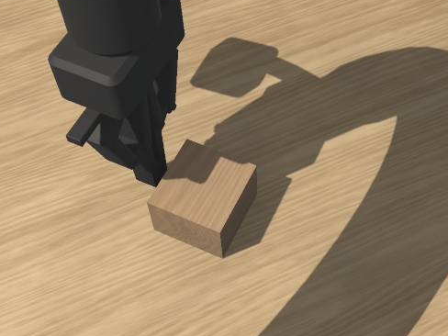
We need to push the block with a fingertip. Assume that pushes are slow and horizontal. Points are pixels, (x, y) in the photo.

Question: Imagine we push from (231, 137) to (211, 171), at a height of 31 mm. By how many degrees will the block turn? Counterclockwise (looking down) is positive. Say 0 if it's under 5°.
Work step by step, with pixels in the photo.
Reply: In the photo, it goes mostly down.
The center of mass is at (204, 198). Projected to the push's height, it's at (203, 187).
The push's line passes through the center of mass.
Pushing down, through the center of mass, slides it with almost no turn.
Answer: 0
